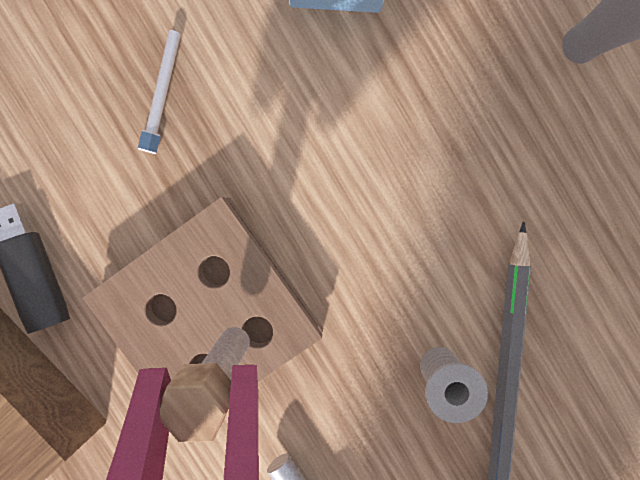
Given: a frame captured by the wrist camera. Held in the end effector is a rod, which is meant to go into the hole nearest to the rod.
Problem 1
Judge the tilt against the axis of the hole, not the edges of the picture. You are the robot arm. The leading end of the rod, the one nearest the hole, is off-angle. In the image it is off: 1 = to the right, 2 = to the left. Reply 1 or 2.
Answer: 1
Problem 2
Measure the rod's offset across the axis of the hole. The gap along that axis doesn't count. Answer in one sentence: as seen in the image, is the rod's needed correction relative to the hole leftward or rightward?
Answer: Its needed correction is rightward.
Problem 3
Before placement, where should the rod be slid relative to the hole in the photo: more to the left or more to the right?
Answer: It should be slid more to the right.
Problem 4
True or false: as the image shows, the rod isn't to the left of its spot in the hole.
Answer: False
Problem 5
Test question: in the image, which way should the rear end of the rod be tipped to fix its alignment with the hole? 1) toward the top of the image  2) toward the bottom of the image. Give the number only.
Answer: 1
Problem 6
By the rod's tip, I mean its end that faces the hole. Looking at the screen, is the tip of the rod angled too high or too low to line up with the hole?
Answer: Too high
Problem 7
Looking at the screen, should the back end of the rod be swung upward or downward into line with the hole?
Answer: upward
